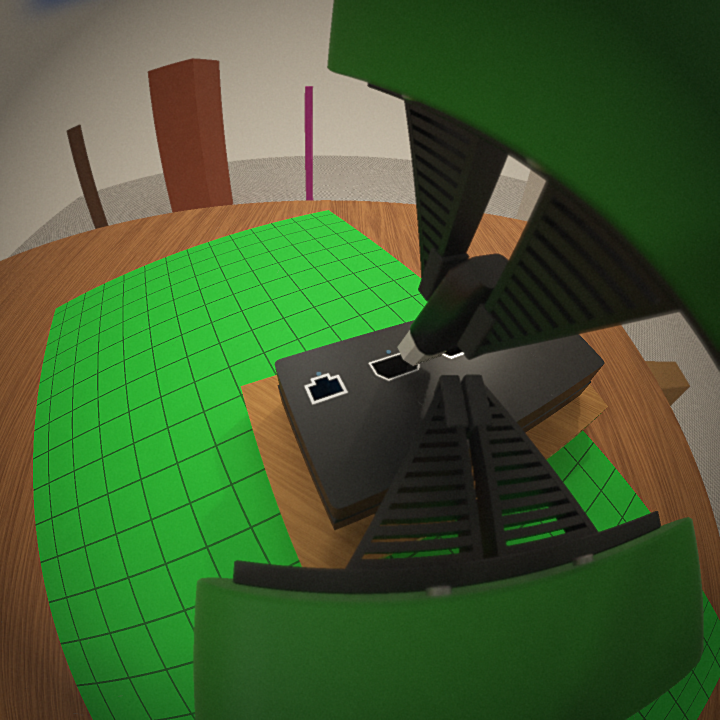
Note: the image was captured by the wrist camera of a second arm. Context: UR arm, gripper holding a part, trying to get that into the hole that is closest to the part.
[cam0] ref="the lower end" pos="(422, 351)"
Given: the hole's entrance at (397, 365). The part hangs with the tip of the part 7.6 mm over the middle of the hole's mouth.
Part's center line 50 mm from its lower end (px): (487, 278)
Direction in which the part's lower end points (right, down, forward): [-0.19, 0.36, 0.91]
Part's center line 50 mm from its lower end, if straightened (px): (452, 238)
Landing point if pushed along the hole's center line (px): (418, 363)

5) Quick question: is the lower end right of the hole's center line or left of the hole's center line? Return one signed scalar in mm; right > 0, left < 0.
8

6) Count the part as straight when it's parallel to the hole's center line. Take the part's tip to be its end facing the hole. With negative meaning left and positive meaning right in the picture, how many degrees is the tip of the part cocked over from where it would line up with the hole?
-13°

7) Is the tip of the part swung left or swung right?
It's swung left.

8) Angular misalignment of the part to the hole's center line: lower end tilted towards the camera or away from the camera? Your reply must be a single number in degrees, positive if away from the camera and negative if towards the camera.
16

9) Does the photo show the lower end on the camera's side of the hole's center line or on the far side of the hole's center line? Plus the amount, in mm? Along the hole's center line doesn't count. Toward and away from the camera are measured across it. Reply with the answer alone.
Far side, 4 mm
